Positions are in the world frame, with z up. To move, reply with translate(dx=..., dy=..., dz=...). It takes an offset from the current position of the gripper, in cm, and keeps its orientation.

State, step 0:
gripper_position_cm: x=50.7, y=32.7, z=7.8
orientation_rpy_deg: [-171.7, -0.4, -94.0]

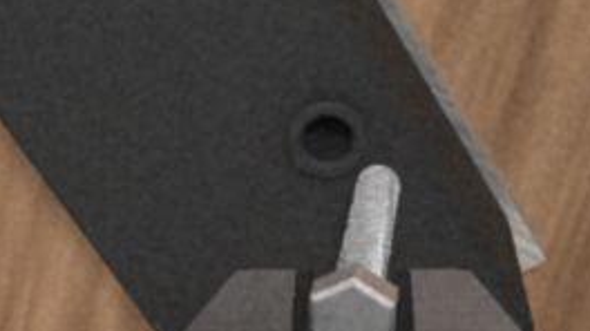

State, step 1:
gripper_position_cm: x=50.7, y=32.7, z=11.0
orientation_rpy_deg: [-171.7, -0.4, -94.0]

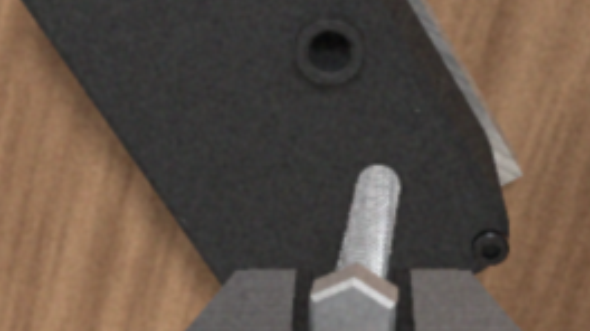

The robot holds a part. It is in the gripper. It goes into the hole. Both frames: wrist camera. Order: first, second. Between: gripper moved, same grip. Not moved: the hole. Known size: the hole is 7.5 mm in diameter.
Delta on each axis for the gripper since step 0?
x=0.0, y=0.0, z=3.2

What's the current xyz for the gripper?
x=50.7, y=32.7, z=11.0

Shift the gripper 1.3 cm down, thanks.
translate(dx=0.0, dy=0.0, dz=-1.3)
